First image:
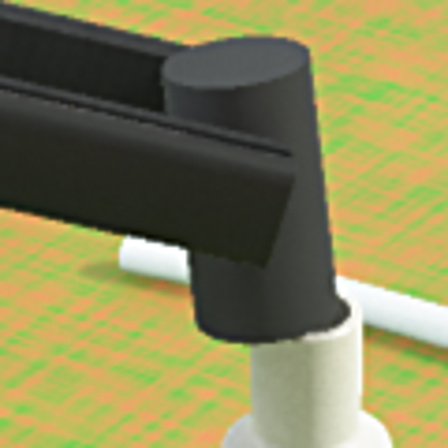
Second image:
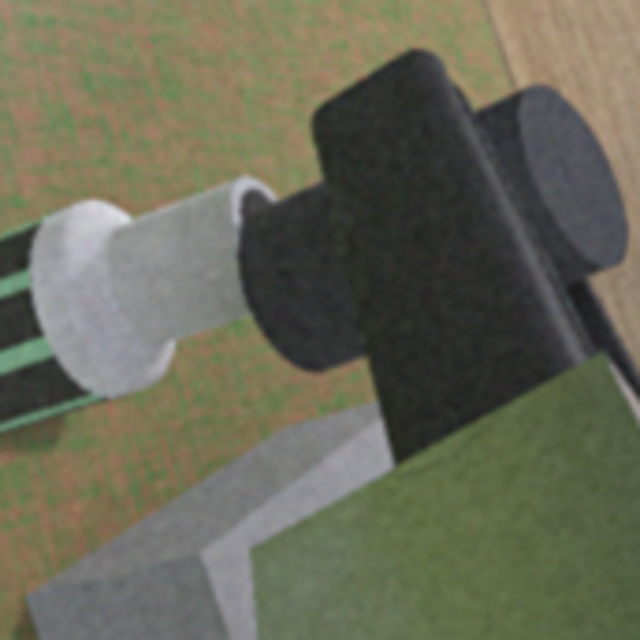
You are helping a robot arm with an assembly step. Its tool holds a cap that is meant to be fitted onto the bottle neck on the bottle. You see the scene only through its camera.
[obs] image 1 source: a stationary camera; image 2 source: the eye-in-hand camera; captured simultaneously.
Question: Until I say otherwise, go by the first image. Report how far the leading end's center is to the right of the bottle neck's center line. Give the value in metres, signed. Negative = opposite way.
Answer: -0.0040
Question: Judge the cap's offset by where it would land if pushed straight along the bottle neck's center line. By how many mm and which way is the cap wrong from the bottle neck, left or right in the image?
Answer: 4.0 mm left
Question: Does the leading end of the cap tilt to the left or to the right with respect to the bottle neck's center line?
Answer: right
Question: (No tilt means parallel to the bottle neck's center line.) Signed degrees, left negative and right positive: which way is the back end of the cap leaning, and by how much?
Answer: -6°
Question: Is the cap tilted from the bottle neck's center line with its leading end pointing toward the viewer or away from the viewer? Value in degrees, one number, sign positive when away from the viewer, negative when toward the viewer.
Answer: -7
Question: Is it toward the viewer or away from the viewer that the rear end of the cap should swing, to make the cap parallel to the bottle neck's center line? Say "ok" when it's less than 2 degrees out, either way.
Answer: toward
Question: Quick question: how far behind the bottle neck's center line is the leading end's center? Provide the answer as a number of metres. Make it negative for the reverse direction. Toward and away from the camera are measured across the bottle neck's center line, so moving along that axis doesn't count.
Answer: -0.0034
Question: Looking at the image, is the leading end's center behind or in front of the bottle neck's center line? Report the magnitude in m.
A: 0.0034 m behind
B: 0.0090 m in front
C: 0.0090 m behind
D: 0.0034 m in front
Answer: D
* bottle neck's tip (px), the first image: [305, 311]
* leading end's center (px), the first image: [267, 315]
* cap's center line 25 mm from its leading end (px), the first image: [239, 93]
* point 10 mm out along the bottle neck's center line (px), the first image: [304, 228]
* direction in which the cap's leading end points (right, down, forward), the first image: [0.11, 0.89, 0.45]
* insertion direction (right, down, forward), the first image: [0.00, 0.83, 0.55]
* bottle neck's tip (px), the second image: [268, 238]
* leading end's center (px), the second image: [292, 289]
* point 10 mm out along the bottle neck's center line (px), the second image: [365, 203]
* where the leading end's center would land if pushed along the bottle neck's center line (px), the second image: [278, 294]
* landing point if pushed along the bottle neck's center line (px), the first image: [267, 327]
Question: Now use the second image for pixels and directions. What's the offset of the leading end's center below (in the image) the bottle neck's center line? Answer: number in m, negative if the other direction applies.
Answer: 0.0049
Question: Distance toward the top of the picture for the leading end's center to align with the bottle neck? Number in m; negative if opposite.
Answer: 0.0049
